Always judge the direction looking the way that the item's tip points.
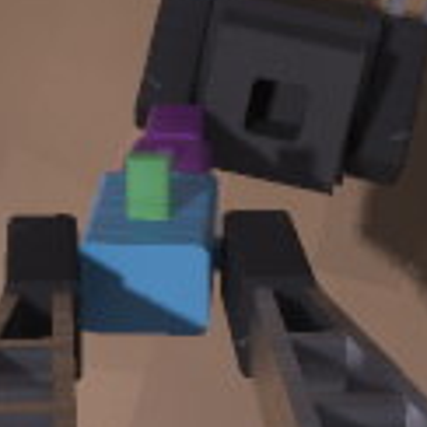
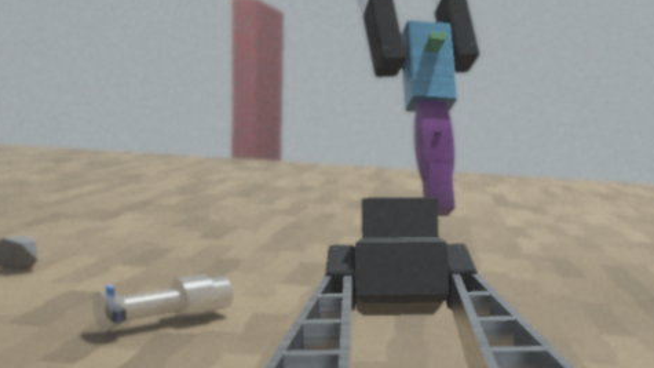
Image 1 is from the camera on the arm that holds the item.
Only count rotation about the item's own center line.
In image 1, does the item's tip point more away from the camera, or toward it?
away
